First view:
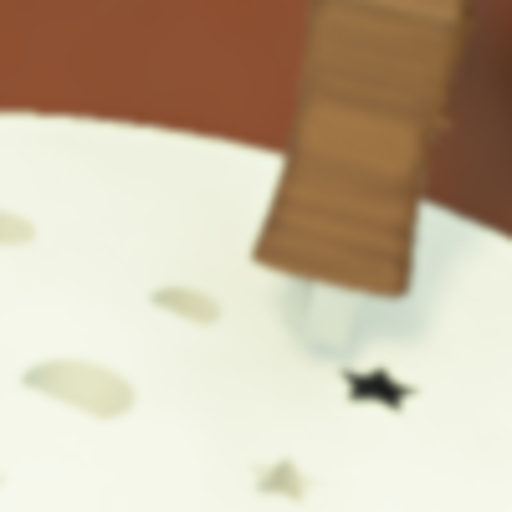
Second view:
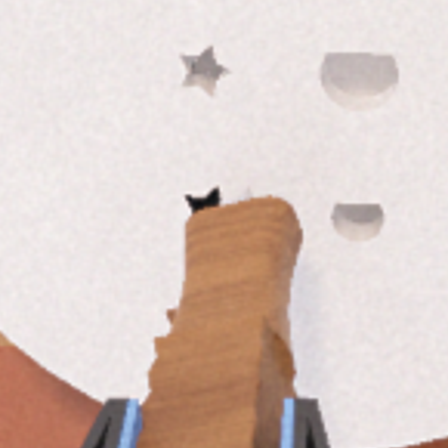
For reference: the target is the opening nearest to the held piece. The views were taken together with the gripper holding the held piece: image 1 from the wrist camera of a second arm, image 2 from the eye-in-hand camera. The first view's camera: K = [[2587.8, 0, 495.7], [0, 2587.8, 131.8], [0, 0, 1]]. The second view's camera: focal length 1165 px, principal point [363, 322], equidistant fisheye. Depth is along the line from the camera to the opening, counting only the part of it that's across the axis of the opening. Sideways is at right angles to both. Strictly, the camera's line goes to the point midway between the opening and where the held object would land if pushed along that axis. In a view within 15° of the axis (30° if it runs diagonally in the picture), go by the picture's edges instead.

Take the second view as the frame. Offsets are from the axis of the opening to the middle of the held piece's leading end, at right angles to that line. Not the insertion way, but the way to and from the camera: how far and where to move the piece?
5.7 mm farther from the camera

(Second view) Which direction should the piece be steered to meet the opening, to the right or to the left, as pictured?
It should be steered to the left.

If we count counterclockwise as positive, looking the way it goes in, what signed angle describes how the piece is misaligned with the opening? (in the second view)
15°

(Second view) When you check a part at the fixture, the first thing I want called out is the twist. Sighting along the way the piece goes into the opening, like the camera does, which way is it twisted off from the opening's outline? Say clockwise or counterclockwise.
counterclockwise

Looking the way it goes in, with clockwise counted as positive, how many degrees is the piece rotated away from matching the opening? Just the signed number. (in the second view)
-15

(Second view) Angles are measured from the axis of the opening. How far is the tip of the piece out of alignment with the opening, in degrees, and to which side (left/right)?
9 degrees, left

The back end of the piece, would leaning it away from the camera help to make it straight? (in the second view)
No

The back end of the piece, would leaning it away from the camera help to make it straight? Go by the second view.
No

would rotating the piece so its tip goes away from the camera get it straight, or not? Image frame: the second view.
yes
